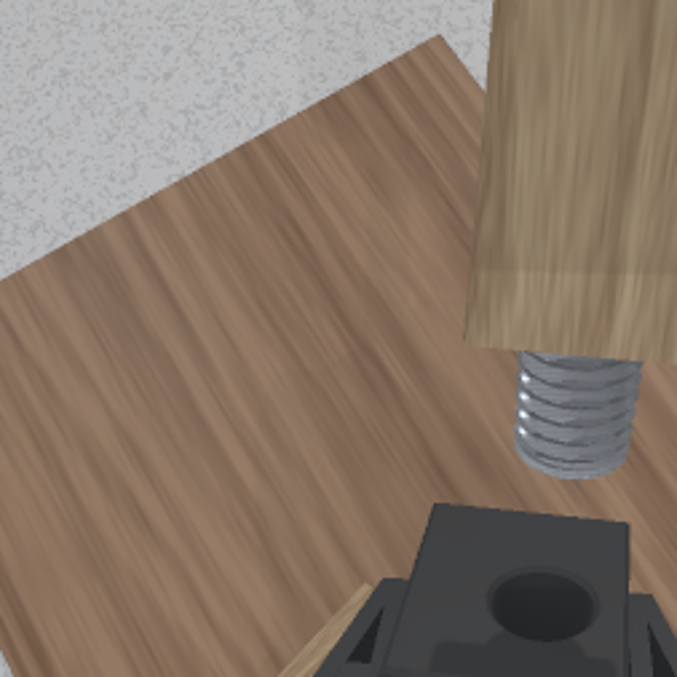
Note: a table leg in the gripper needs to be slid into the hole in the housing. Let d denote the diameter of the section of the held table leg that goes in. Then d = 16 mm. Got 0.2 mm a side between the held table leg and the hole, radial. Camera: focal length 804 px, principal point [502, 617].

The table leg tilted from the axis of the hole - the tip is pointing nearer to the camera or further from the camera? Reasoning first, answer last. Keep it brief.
If it were straight, the table leg would be seen about 59° from end-on
It's seen about 58° from end-on
Its rear end leans 59 - 58 = 1° nearer to the camera, so its tip points further from the camera
Answer: further
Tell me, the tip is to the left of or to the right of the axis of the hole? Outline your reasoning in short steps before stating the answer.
Tip at [570, 449], hole at [543, 601]
Gap along the axis ≈ 26.9 mm
Pushed straight in, it lands at [554, 596]
Its miss has a component of 10.4 px to the right
Scale that way ≈ 6.31 px/mm
Offset = 10.4 / 6.31 = 1.6 mm
Answer: right
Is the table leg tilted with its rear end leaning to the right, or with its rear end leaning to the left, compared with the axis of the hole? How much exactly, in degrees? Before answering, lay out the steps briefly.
Tip at [570, 449]
30 mm back along its center line: [596, 215]
If it were straight, that would be at [596, 213]
The difference has a component of 0.4 px to the left
At about 9.05 px/mm, that's 0.4 / 9.05 = 0.0 mm
Its rear end leans asin(0.0 / 30) = 0° that way
Answer: 0°
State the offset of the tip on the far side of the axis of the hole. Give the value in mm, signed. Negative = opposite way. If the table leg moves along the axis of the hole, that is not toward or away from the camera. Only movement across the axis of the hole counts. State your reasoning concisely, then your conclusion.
Tip at [570, 449], hole at [543, 601]
Gap along the axis ≈ 26.9 mm
Pushed straight in, it lands at [554, 596]
Its miss has a component of 5.8 px further from the camera
Scale that way ≈ 4.16 px/mm
Offset = 5.8 / 4.16 = 1.4 mm
Answer: 1.4
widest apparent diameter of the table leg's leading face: 106 px
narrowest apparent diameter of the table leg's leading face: 58 px
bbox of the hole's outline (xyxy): [491, 568, 594, 637]
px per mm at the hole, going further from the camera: 4.2
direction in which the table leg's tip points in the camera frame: [-0.04, 0.71, 0.70]
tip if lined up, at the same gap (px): [557, 453]
